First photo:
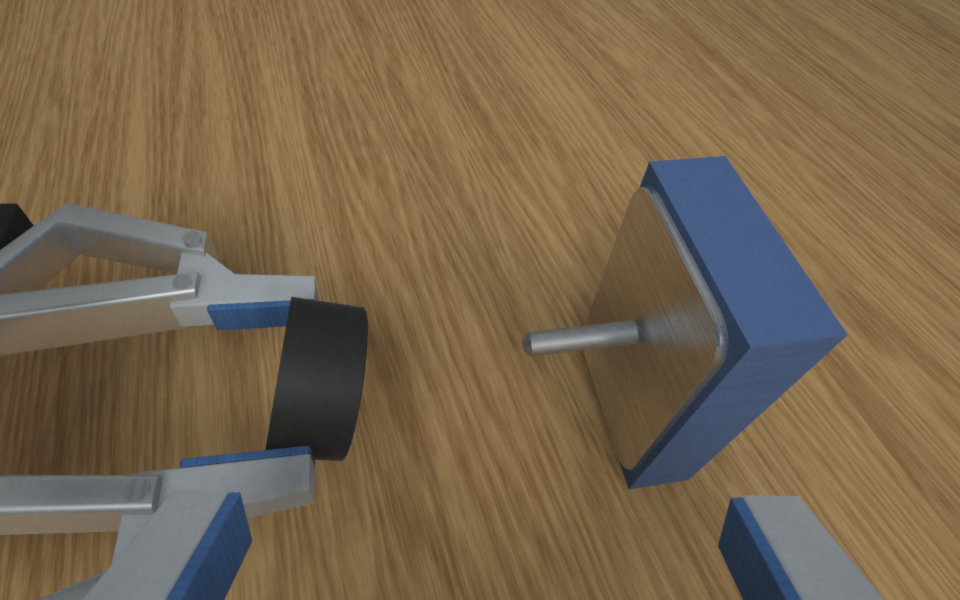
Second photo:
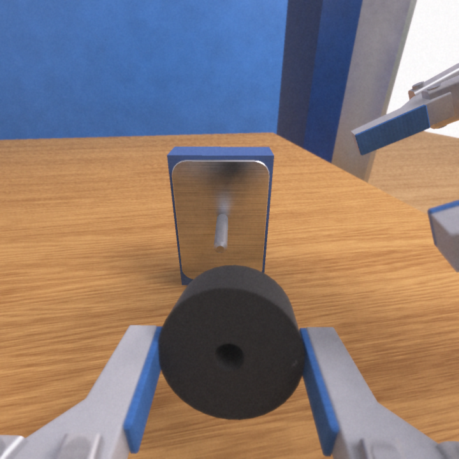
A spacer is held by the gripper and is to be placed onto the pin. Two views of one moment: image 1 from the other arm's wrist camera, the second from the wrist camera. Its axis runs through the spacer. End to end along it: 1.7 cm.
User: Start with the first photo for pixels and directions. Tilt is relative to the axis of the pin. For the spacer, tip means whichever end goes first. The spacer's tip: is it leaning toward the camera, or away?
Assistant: away

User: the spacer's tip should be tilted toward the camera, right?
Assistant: yes

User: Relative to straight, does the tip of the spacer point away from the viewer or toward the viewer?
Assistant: away

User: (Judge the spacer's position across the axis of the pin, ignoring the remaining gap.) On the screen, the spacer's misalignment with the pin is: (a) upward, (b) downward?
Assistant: (b) downward

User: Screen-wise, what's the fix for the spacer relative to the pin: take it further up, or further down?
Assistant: Take it further up on the screen.

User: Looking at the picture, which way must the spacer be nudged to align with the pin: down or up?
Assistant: Up

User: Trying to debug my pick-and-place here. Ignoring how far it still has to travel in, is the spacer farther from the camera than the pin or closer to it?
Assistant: Closer

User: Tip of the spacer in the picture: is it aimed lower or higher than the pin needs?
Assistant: lower

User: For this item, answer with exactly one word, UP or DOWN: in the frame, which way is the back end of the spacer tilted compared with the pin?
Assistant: UP

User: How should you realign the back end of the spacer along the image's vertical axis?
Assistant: Tilt it down
